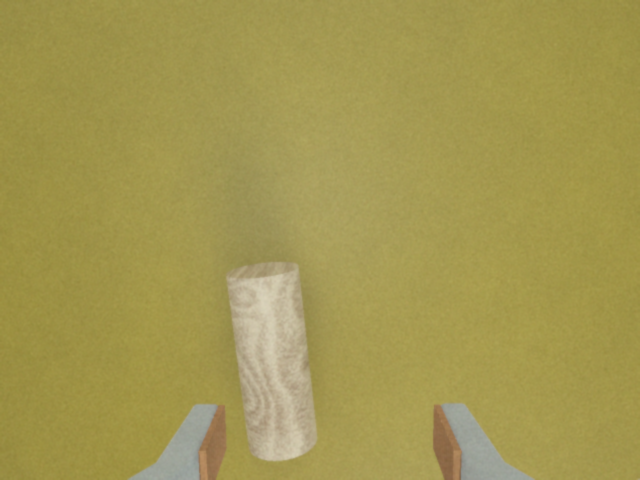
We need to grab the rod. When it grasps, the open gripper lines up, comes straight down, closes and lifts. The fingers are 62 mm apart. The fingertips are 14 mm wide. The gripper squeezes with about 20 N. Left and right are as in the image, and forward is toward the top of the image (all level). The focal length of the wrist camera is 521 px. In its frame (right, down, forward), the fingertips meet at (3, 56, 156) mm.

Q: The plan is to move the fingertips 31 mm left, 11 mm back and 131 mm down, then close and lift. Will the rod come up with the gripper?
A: Yes

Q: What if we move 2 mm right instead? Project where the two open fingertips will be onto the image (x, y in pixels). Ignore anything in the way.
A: (233, 426) and (440, 425)

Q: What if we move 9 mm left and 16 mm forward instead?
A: (195, 375) and (405, 374)
